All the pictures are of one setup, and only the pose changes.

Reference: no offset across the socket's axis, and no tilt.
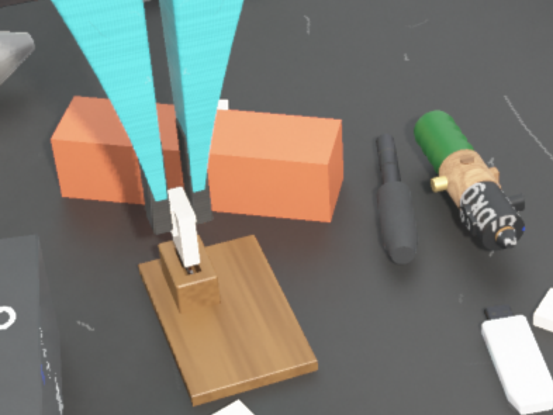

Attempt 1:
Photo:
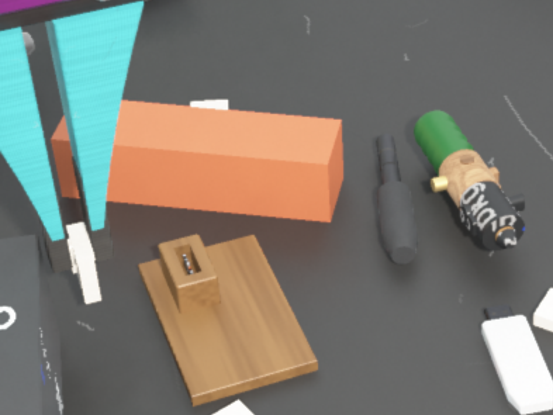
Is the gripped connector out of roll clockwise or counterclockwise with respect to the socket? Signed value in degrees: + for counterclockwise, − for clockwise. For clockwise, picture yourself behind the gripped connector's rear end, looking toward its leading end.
-2

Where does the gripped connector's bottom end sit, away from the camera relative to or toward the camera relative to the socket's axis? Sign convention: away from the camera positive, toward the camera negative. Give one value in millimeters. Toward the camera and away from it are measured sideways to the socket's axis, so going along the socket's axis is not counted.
-7.9

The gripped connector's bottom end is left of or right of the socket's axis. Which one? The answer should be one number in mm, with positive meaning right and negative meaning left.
-29.5

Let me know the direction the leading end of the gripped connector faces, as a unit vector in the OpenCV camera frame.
[-0.03, 0.73, 0.68]

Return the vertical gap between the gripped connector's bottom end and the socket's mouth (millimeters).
2.2 mm

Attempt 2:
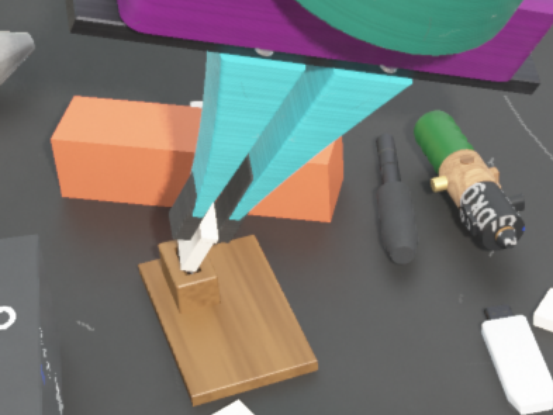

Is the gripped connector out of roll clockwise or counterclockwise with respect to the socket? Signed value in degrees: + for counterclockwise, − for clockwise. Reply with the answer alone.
-9

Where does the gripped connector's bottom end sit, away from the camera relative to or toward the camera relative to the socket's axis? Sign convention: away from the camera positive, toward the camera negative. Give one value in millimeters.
+0.1

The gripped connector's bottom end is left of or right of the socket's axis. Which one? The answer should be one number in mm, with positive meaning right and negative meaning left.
-0.2

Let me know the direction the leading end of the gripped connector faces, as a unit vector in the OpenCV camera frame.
[-0.45, 0.55, 0.70]

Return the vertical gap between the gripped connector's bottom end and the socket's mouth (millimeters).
2.6 mm

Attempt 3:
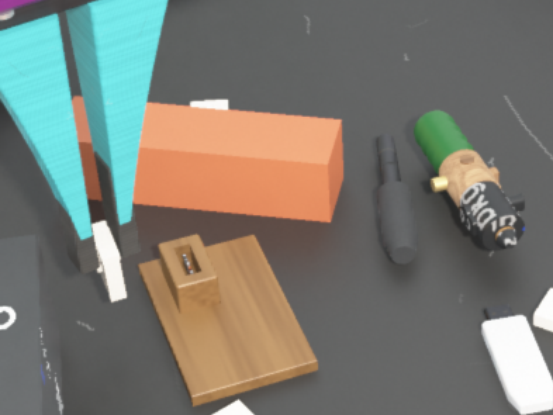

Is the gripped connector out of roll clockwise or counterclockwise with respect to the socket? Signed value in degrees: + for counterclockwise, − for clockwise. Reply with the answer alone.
+1

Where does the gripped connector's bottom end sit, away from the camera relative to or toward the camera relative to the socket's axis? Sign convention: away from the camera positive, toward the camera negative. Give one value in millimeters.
-10.0

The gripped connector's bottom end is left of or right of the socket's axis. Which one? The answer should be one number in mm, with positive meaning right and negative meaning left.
-22.5

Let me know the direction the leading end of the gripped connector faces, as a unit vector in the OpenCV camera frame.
[-0.03, 0.69, 0.72]

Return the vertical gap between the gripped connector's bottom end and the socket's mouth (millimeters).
3.5 mm

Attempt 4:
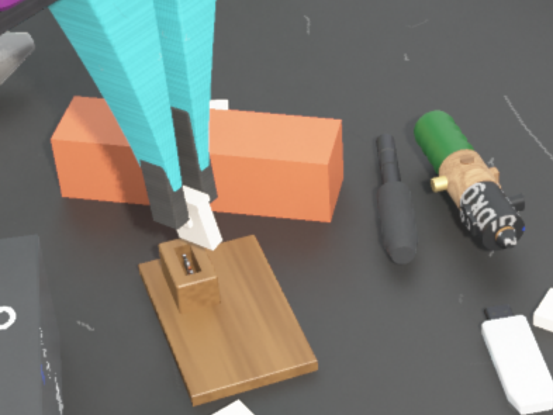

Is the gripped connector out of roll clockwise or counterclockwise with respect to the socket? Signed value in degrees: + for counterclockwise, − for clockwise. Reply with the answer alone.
+34

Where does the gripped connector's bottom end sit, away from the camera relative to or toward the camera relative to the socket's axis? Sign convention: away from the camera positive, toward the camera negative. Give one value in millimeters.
-1.7

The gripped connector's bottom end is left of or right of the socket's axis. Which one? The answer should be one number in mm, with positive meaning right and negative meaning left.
+4.7

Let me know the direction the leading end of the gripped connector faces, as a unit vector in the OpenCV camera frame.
[0.15, 0.70, 0.70]

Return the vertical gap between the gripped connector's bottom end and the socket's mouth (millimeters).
8.7 mm

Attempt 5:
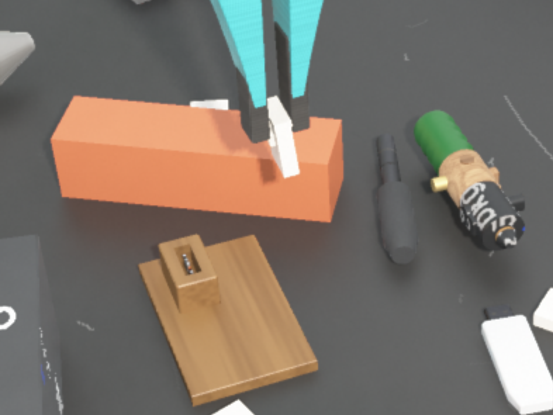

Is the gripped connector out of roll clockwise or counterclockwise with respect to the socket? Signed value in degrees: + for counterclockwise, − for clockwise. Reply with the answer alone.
-2

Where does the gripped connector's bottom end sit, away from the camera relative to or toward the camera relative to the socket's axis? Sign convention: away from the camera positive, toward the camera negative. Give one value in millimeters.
+4.5

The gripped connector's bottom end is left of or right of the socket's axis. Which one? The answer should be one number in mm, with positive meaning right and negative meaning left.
+31.6

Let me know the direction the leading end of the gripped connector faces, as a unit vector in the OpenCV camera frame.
[0.09, 0.78, 0.62]

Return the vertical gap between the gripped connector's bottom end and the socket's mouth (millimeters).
29.1 mm

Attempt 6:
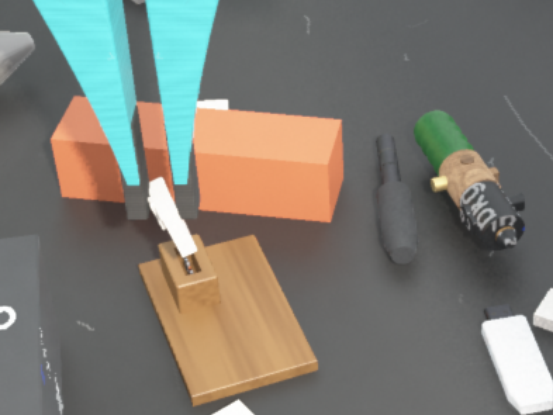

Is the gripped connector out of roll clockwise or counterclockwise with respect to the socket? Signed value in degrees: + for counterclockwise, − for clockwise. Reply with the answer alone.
0

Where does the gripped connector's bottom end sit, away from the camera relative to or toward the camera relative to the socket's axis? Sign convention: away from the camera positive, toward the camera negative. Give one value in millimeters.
-10.6

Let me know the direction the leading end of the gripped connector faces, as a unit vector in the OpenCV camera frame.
[0.22, 0.66, 0.72]

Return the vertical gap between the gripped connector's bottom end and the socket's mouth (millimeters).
16.7 mm

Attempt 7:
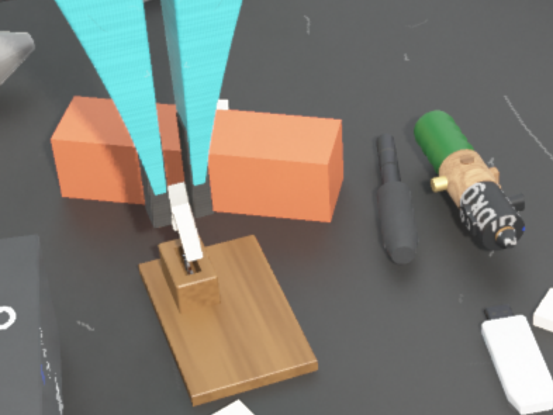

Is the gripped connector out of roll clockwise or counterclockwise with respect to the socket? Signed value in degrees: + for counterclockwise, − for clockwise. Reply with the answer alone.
-9

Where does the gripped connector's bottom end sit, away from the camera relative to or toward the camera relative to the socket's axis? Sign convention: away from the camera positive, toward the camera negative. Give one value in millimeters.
+0.3

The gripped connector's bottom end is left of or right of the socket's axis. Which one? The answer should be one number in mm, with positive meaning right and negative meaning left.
+2.1

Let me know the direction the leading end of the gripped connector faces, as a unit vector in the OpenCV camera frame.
[0.16, 0.86, 0.49]

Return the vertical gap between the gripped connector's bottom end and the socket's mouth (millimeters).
3.2 mm
